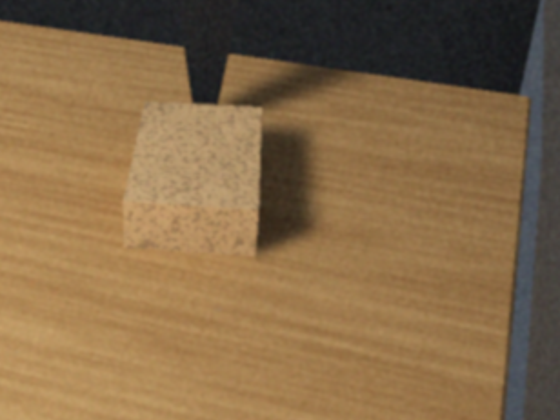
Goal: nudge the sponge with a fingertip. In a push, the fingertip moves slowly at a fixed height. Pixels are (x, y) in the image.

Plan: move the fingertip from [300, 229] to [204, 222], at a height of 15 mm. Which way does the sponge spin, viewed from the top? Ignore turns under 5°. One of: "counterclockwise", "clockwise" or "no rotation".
clockwise
